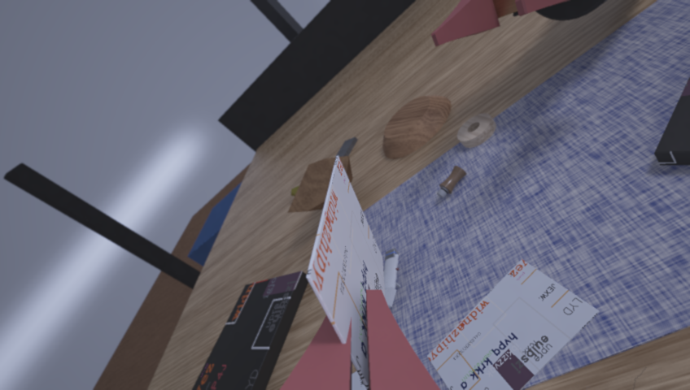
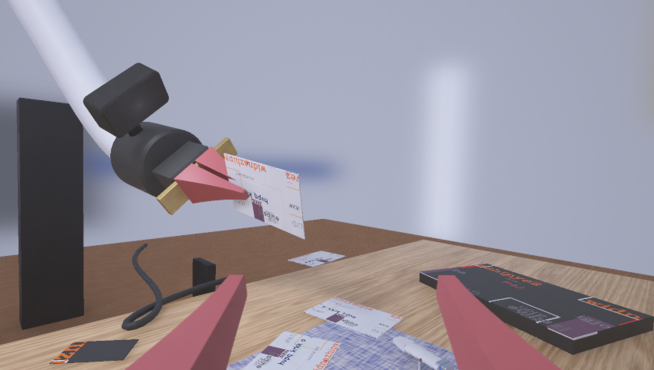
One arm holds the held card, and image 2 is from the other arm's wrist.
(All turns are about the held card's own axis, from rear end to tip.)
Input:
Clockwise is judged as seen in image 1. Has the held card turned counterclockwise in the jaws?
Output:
Yes

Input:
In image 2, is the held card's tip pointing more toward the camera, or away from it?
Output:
Toward

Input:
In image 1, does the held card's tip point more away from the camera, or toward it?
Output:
Away

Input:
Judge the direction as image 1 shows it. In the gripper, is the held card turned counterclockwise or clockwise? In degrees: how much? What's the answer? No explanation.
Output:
Counterclockwise, 21°
